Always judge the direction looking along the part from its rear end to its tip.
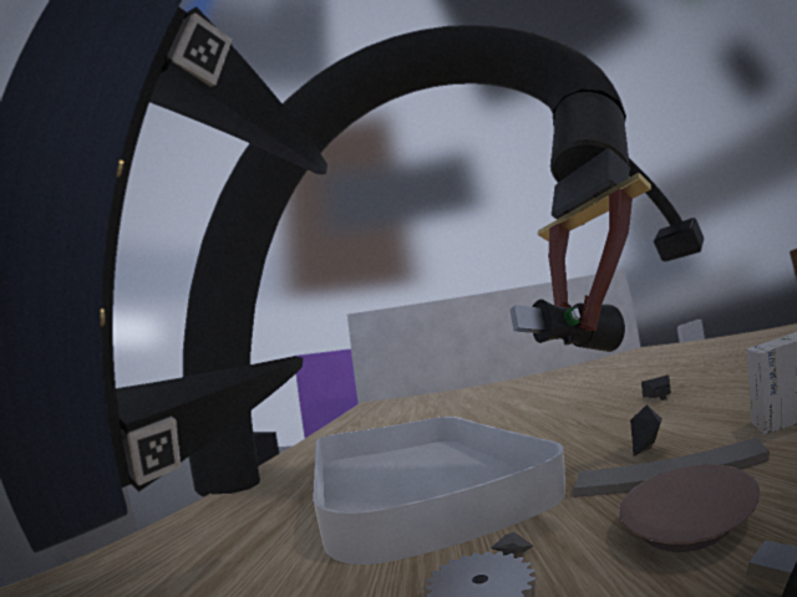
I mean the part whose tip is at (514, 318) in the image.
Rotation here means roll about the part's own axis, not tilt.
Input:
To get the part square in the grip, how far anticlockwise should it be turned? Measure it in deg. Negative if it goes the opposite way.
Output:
18
